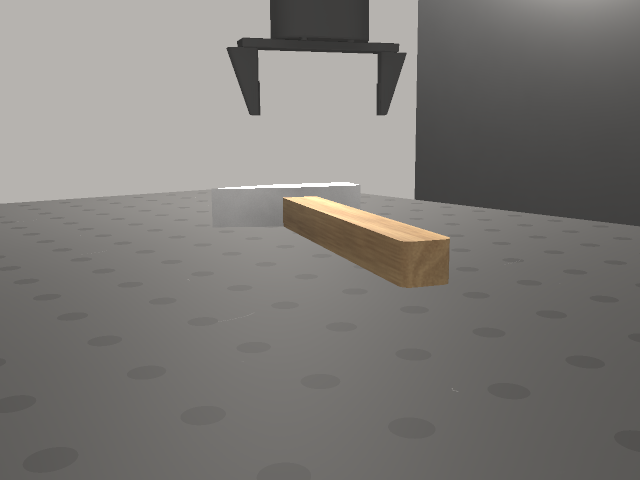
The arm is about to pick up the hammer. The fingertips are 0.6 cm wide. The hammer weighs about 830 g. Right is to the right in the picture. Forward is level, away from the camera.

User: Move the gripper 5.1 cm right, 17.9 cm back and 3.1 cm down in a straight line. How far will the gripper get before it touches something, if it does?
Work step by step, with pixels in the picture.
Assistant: Path of the gripper's tip: (320, 115) to (433, 177)
Height above the table: 8.8 cm to 5.7 cm
Nothing is in the way.
Answer: All the way
